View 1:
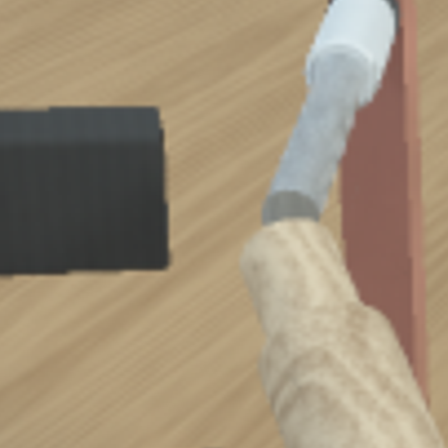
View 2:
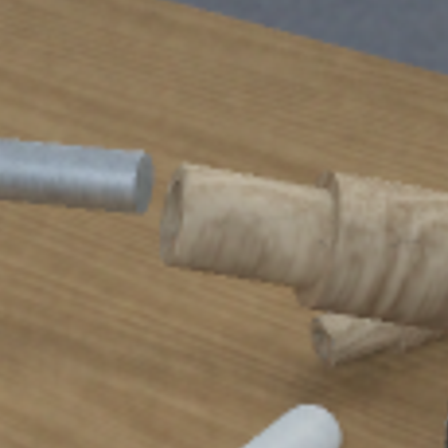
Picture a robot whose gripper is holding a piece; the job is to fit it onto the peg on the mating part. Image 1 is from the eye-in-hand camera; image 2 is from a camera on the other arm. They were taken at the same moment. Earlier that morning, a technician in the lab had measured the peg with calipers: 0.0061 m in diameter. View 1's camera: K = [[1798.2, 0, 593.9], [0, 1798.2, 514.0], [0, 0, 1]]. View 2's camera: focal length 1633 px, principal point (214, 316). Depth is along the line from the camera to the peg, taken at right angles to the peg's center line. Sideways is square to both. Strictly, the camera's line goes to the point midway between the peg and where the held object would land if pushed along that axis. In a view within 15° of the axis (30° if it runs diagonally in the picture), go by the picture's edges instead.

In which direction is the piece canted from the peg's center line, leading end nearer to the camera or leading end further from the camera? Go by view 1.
nearer
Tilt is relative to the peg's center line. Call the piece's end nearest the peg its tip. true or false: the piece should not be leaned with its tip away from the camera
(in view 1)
false
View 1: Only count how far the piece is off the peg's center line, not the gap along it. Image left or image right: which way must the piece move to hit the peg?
Image left
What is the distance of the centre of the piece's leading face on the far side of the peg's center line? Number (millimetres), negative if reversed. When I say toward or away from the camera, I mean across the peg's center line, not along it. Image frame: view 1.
2.9
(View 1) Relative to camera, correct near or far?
Near
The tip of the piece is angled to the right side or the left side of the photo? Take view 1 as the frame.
It is angled to the left side.
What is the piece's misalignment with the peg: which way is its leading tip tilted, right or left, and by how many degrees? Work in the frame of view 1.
Left, 28 degrees
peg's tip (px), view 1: (290, 216)
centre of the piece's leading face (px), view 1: (287, 254)
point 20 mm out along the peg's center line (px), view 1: (260, 298)
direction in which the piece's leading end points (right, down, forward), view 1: [-0.36, -0.74, 0.56]
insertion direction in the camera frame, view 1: [0.00, -0.53, 0.85]
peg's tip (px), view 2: (144, 183)
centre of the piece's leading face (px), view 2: (172, 214)
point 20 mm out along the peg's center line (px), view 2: (343, 203)
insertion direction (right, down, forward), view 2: [-0.96, -0.11, 0.25]
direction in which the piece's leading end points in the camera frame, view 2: [-0.95, -0.15, -0.26]
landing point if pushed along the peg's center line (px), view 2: (146, 211)
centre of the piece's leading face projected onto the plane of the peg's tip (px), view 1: (290, 244)
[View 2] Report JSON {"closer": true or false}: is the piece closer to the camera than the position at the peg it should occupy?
{"closer": false}
